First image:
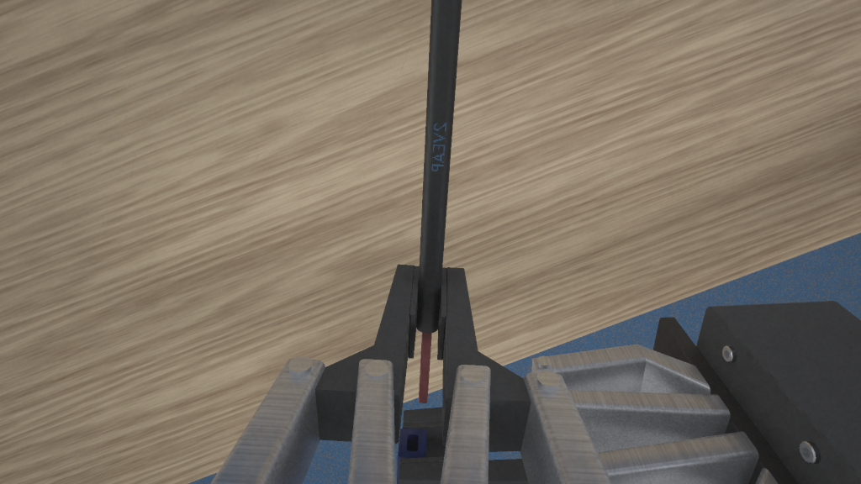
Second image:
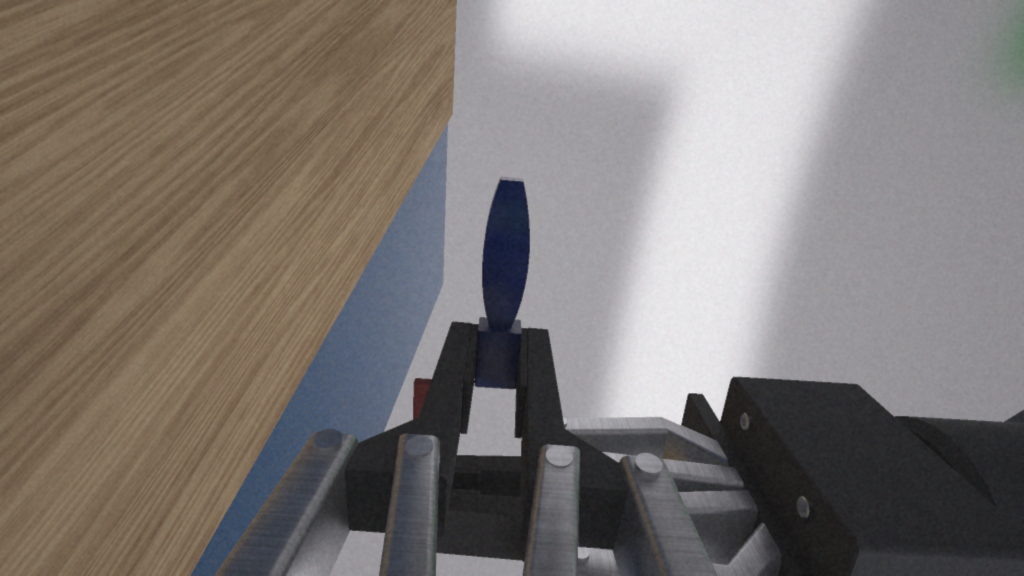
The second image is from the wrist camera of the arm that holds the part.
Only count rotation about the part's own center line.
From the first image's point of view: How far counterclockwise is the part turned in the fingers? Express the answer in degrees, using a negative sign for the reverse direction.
-2
